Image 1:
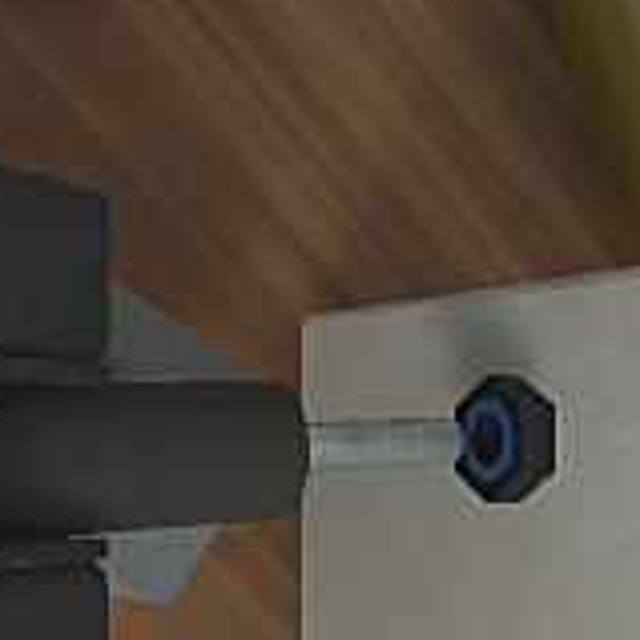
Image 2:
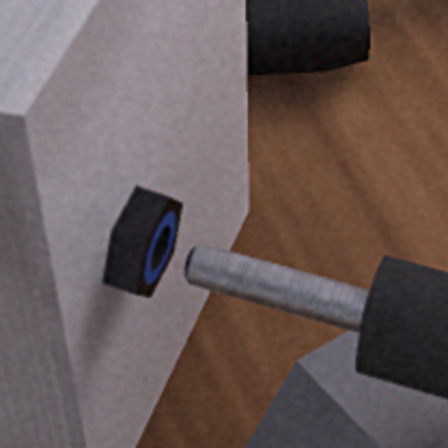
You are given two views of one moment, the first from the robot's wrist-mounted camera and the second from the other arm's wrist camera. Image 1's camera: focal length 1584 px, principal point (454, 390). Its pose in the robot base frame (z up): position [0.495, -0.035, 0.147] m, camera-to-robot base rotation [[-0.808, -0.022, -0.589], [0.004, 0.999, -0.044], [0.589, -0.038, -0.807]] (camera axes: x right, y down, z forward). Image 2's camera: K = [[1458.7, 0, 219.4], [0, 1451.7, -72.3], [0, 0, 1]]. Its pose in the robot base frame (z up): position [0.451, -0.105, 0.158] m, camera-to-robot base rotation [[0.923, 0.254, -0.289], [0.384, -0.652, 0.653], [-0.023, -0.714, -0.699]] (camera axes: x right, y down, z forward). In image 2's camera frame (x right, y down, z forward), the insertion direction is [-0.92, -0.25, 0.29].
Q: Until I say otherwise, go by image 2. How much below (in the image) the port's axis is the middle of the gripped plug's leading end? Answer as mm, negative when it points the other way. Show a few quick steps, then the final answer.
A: Leading end at (189, 262), port at (160, 248)
Gap along the axis ≈ 2.9 mm
Pushed straight in, it lands at (161, 252)
Its miss has a component of 3.8 px down in the image
Scale that way ≈ 10.67 px/mm
Offset = 3.8 / 10.67 = 0.4 mm
Answer: 0.4
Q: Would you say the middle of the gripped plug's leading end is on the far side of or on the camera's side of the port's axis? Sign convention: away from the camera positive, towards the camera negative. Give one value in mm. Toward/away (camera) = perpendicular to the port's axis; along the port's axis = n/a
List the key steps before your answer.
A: Image 2: leading end at (189, 262), port at (160, 248)
Image 1: leading end at (453, 440), port at (487, 439)
Let g be the gap along the axis, d the offset away from image 2's camera, and s the offset downward in image 2
s ≈ 0.4 mm
In image 2 it looks 3.1 mm out along the axis: 0.96 g + 0.26 d = 3.1
In image 1 it looks 0.2 mm across the axis (down is positive): 0.51 d - 0.86 s = 0.2
Solving: g = 2.9 mm, d = 1.1 mm
Answer: 1.1
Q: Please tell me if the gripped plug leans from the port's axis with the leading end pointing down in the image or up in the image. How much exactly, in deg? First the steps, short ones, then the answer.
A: Leading end at (189, 262)
20 mm back along its center line: (393, 319)
If it were straight, that would be at (390, 332)
The difference has a component of 12.8 px up in the image
At about 11.18 px/mm, that's 12.8 / 11.18 = 1.1 mm
Its rear end leans asin(1.1 / 20) = 3° that way, so its leading end points down in the image
Answer: 3° down
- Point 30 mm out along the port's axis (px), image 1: (166, 437)
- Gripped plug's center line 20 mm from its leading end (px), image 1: (249, 450)
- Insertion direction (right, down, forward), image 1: [0.81, 0.02, 0.59]
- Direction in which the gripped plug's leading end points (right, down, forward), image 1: [0.78, -0.02, 0.62]
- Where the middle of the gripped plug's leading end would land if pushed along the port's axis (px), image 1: (480, 440)
